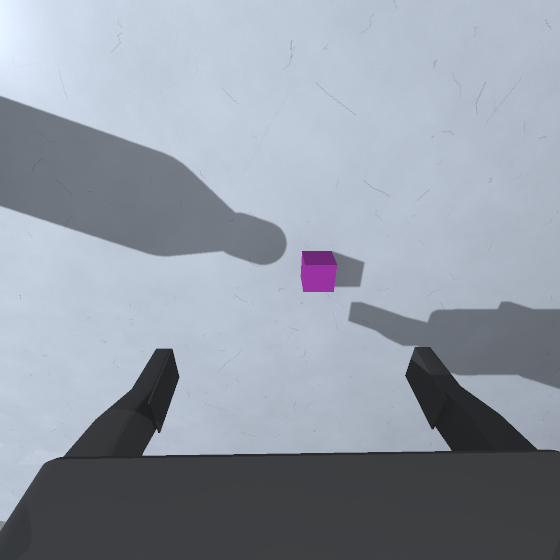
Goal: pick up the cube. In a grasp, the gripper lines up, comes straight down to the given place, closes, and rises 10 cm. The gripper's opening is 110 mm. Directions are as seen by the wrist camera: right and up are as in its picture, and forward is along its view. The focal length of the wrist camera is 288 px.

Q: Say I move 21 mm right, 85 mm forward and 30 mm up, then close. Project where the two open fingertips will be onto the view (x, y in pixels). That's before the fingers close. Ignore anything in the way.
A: (244, 291) and (387, 290)

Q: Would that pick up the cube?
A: Yes

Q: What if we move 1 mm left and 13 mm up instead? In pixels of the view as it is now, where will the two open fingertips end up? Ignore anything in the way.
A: (174, 334) and (407, 333)

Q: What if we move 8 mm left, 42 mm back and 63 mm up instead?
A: (104, 202) and (443, 205)

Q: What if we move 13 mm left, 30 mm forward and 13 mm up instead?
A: (172, 325) and (364, 324)
